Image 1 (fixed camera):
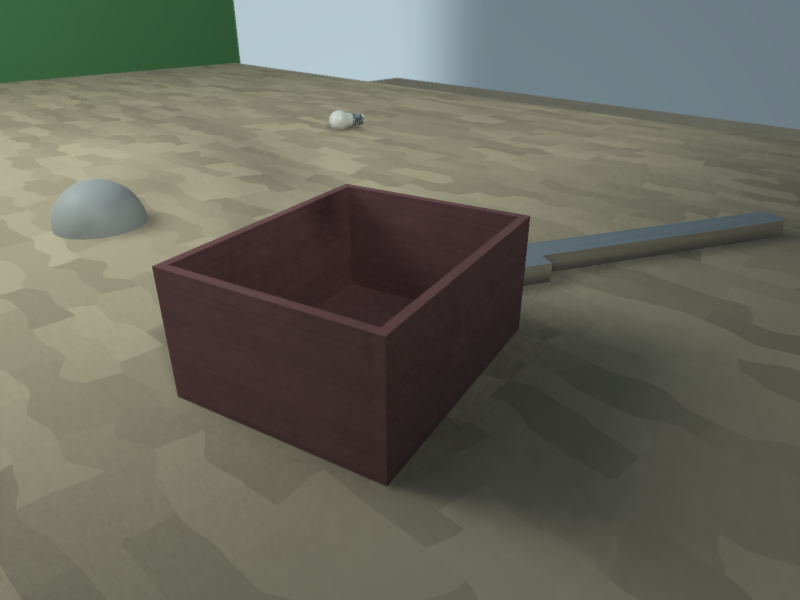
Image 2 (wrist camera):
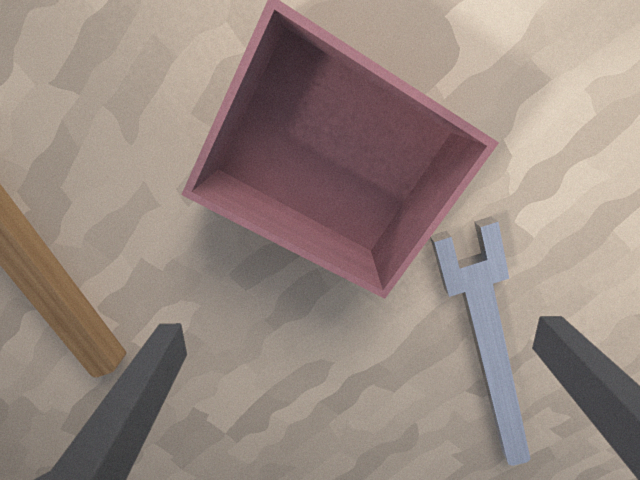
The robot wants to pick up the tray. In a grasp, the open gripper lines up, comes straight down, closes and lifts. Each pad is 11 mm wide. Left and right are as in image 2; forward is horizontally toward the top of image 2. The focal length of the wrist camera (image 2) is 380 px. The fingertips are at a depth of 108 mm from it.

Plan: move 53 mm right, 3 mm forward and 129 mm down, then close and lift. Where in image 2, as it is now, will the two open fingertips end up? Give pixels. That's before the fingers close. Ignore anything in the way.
(343, 200) and (511, 197)

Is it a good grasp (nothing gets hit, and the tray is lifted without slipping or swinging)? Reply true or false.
true
